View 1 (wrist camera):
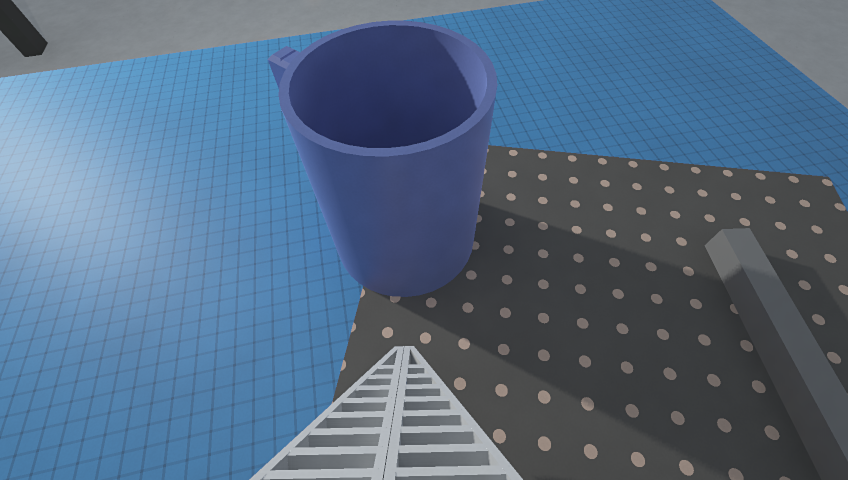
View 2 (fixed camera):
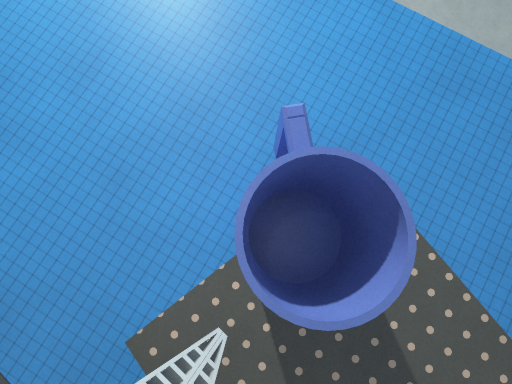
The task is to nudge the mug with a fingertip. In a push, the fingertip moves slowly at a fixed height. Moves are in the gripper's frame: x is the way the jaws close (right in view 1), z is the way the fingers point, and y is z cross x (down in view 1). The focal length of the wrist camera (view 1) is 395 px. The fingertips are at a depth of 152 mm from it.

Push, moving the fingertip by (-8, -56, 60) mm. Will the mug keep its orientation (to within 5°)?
Yes

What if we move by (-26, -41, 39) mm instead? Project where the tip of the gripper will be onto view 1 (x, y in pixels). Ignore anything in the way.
(347, 235)

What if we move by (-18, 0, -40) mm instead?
(335, 435)

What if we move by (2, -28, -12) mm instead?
(406, 304)

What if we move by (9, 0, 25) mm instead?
(428, 329)

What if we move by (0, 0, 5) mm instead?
(405, 353)

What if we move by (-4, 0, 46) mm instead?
(400, 311)
